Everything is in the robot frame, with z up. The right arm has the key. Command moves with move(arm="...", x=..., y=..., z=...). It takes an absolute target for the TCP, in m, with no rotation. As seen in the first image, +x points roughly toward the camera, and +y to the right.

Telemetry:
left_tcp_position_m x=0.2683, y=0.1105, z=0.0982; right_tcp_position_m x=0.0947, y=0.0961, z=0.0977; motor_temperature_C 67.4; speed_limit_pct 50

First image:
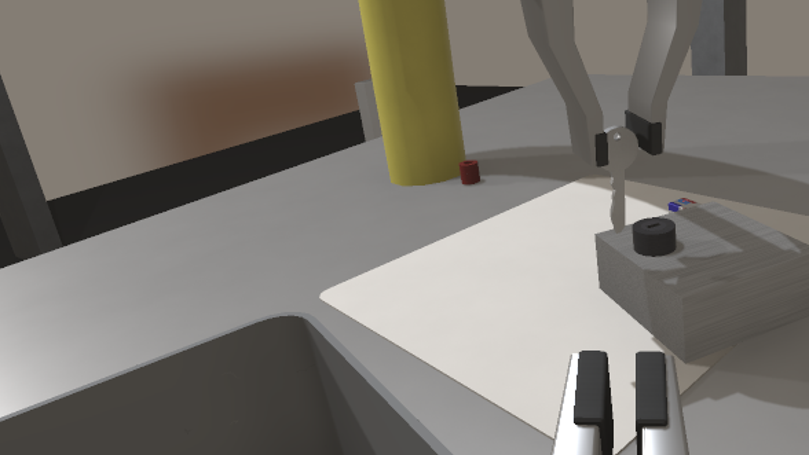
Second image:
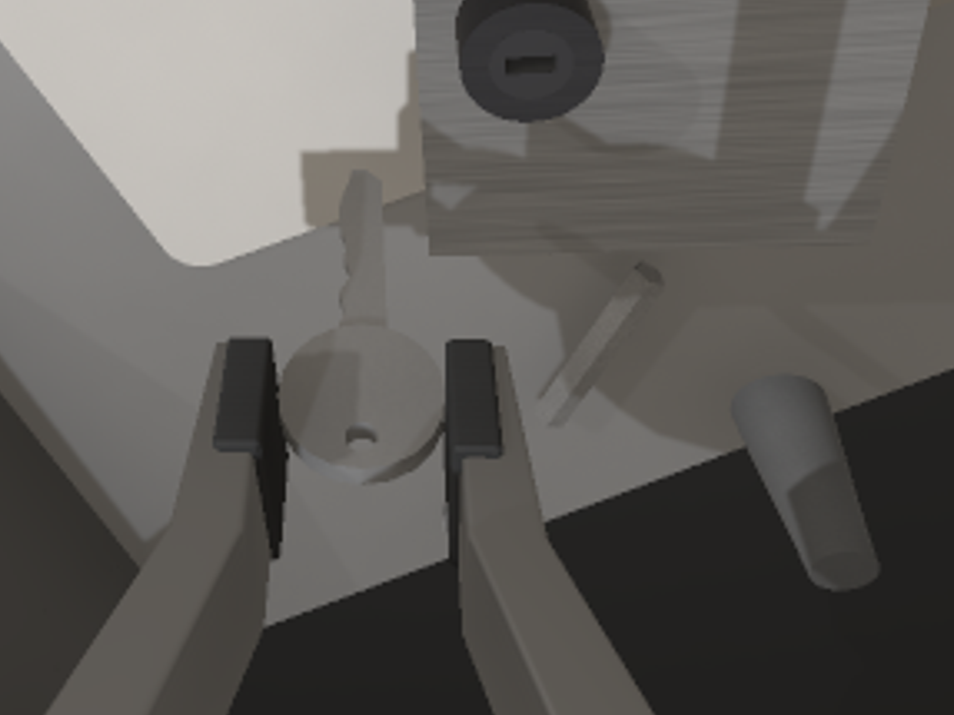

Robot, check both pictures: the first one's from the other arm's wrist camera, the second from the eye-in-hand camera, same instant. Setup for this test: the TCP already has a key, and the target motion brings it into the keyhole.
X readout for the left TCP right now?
0.2683
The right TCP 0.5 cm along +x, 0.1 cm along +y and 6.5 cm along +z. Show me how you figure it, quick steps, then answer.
Now at x=0.0947, y=0.0961, z=0.0977
Move by x=0.0050, y=0.0010, z=0.0650
x: 0.0947 + 0.0050 = 0.0997
y: 0.0961 + 0.0010 = 0.0971
z: 0.0977 + 0.0650 = 0.1627
So: move(arm="right", x=0.0997, y=0.0971, z=0.1627)
